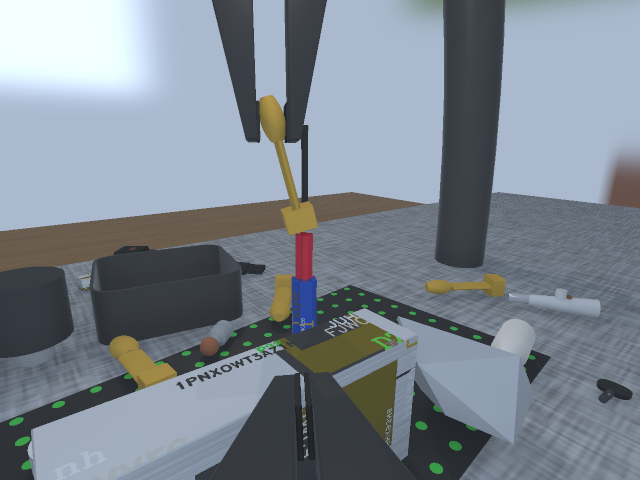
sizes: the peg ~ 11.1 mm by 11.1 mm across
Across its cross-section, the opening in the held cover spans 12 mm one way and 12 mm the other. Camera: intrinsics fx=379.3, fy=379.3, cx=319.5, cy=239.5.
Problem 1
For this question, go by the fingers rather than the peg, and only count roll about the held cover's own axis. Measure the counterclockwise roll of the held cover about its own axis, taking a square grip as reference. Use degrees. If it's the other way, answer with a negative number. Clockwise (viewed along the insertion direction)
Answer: -0.2
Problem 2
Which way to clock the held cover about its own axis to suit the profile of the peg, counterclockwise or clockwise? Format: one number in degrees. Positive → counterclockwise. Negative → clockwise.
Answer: 0.0
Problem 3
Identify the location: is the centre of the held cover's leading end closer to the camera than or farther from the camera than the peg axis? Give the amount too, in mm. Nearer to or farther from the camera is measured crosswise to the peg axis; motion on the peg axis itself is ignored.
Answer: Hard to tell from this view: probably between 6.0 mm closer and 6.0 mm farther. I'd look again from closer, or from another side.
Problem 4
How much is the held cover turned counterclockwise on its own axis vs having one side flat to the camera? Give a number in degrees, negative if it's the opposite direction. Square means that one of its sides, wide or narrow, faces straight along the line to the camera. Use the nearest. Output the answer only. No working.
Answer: 4.5
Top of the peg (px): [304, 233]
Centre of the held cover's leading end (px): [301, 228]
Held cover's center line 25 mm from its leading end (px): [291, 191]
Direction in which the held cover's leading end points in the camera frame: [0.24, 0.93, 0.28]
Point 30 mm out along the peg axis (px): [304, 188]
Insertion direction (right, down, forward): [-0.01, 0.97, 0.26]
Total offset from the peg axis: 1.6 mm
